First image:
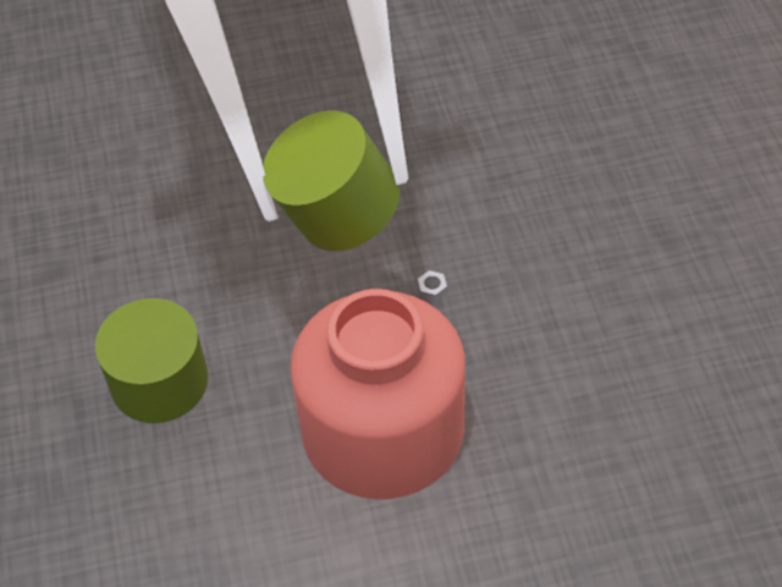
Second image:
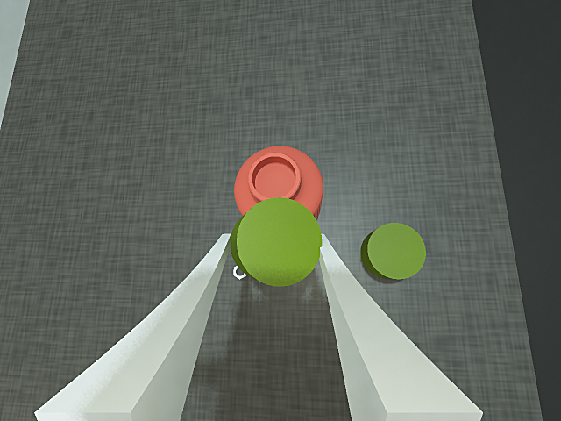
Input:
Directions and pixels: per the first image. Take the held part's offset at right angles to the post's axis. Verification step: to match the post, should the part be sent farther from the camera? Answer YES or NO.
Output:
NO
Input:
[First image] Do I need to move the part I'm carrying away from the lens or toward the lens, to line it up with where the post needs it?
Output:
I need to move it toward the lens.
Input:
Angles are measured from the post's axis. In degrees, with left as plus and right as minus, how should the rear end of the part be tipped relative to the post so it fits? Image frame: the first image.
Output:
-22°
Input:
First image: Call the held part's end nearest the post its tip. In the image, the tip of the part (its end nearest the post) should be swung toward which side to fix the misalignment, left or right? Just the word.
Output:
left
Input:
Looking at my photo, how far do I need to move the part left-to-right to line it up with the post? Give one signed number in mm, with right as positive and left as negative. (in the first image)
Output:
+5 mm
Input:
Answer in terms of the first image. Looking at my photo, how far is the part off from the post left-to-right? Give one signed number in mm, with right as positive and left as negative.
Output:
-5 mm
